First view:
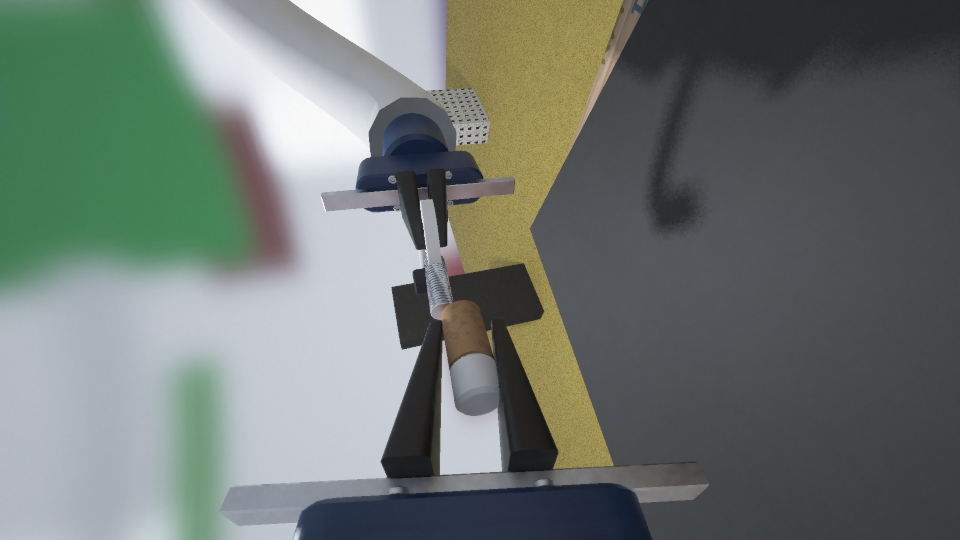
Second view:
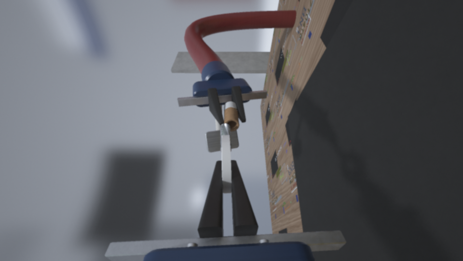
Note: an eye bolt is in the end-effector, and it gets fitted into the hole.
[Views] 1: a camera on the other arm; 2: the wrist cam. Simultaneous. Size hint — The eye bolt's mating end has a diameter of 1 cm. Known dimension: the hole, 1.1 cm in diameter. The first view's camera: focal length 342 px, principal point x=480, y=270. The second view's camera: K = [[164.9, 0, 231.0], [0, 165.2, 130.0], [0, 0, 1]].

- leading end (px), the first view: x=442, y=312
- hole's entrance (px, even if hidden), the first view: x=460, y=313
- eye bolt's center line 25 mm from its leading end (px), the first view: x=436, y=272
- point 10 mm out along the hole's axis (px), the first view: x=456, y=296
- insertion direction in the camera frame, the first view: [0.20, 0.62, -0.75]
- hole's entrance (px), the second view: x=231, y=125
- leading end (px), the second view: x=225, y=127
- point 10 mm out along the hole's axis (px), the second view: x=232, y=131
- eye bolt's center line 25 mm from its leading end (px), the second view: x=225, y=143
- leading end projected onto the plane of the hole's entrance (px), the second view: x=225, y=125
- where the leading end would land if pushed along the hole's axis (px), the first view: x=443, y=316
